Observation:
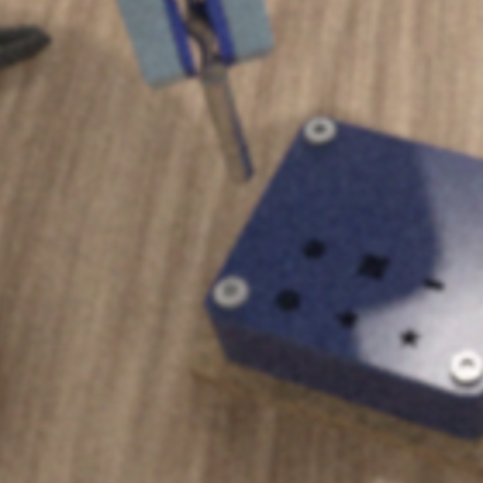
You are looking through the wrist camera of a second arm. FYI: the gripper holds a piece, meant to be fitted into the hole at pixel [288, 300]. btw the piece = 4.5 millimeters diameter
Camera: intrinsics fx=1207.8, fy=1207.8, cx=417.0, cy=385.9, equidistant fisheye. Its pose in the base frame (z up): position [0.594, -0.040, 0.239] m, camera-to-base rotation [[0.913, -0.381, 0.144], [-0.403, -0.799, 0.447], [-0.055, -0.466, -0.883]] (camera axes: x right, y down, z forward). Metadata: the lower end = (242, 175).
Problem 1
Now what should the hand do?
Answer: Shift the piece 1.8 mm right and 9.0 mm to the near side. Then slide it straight in.
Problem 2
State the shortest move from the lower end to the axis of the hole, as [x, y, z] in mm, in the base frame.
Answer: [0.7, -9.2, 0.0]
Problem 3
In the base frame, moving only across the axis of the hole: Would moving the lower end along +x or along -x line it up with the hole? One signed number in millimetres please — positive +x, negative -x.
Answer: 0.7
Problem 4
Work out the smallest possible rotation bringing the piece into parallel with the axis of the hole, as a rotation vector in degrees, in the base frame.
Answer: [1, 0, 0]
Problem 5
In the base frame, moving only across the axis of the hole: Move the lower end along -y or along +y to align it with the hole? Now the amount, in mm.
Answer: 9.2 mm -y
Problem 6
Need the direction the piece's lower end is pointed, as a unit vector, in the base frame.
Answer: [0.01, -0.01, -1.00]
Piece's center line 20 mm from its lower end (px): (219, 97)
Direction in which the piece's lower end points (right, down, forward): [0.06, 0.47, 0.88]
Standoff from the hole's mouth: 27.5 mm
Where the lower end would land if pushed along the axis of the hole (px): (267, 264)
